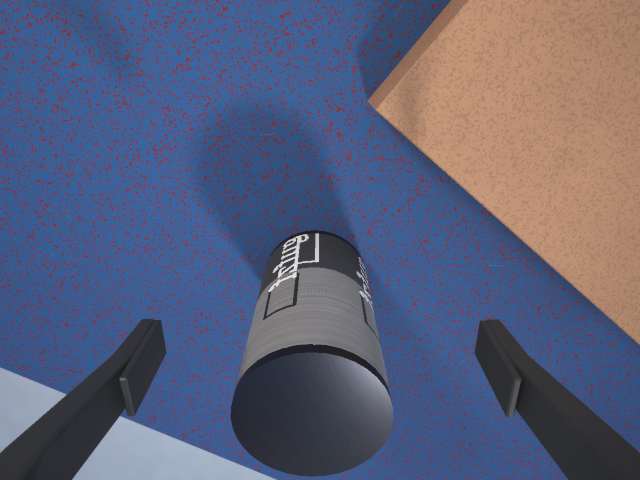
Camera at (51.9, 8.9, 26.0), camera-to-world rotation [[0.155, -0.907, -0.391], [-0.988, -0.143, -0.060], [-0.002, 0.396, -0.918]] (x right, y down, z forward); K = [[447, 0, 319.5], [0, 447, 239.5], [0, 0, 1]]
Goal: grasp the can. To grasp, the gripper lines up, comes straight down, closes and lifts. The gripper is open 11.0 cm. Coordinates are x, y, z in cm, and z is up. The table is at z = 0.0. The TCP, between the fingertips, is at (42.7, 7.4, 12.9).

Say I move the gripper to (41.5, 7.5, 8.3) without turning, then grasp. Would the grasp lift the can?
No

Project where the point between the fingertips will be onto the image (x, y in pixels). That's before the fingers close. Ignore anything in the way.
(313, 299)

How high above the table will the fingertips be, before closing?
8.3 cm
